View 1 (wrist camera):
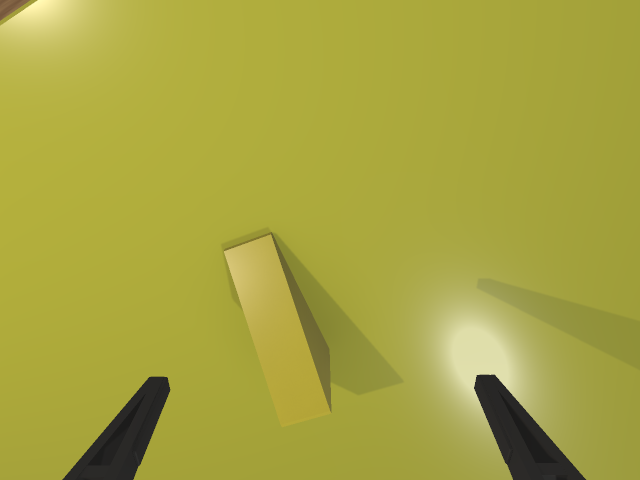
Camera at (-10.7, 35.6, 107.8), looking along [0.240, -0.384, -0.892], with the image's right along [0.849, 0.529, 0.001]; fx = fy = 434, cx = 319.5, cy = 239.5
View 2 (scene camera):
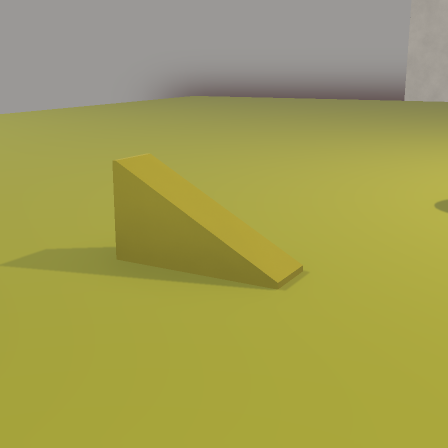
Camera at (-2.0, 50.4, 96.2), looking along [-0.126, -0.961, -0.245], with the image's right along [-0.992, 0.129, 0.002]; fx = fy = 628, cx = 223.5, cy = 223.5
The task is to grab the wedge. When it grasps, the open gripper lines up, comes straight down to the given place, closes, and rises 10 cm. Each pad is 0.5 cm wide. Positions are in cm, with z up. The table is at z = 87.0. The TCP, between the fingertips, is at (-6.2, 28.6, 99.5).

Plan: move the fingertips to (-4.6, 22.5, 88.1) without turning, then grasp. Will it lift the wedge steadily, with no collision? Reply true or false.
true

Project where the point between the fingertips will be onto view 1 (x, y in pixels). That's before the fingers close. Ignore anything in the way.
(288, 310)

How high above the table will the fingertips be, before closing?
1.1 cm

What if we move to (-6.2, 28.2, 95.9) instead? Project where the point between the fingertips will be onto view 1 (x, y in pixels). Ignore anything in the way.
(315, 309)

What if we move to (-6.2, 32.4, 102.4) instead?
(446, 365)

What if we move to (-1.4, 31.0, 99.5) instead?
(524, 396)

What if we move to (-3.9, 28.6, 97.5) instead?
(383, 363)

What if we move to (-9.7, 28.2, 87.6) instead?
(255, 176)

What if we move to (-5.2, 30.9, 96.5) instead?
(387, 274)

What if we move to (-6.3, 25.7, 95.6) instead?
(277, 351)

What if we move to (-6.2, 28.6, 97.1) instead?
(321, 325)
